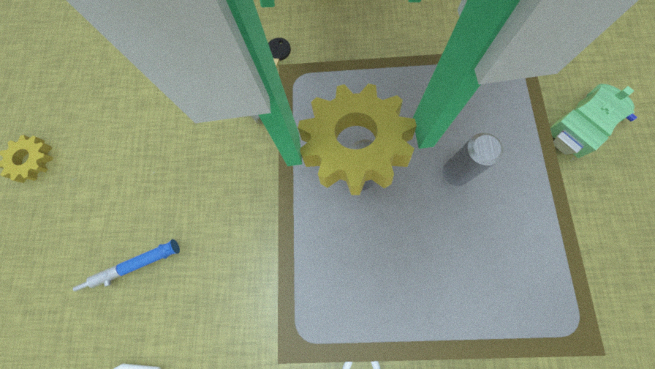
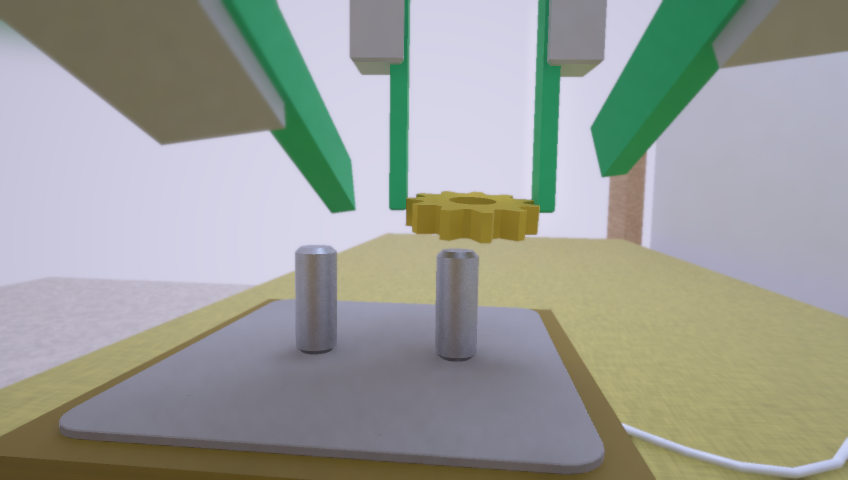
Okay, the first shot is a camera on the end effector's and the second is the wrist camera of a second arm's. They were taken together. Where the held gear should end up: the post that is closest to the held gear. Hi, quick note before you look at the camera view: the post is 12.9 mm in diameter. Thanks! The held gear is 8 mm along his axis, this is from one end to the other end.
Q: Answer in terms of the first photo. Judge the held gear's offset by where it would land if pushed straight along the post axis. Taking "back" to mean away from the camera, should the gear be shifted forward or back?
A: forward
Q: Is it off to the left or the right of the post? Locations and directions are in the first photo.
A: left
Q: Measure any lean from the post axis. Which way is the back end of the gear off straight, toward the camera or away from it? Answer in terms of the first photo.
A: Away from the camera, by 7°.
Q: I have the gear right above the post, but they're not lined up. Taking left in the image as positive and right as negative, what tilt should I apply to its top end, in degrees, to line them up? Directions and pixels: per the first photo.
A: -3°
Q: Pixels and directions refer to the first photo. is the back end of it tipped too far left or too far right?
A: left
